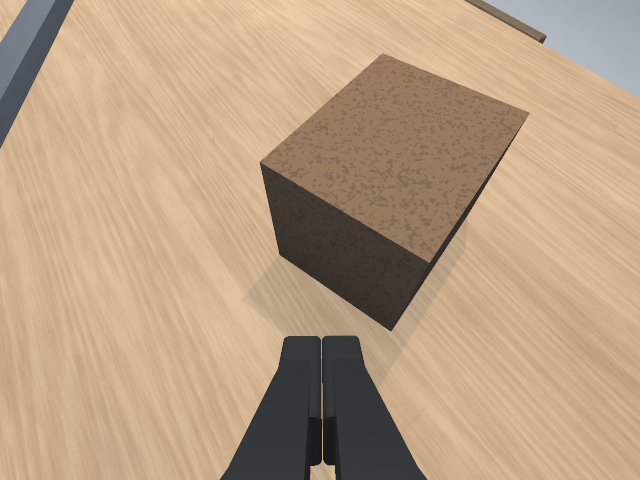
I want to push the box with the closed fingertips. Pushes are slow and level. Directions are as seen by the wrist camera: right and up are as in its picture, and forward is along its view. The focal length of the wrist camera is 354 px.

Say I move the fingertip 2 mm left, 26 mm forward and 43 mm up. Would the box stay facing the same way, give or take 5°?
No.

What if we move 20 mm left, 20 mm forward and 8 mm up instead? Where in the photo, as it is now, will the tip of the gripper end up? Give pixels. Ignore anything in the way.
(261, 311)

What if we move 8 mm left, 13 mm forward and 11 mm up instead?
(294, 305)
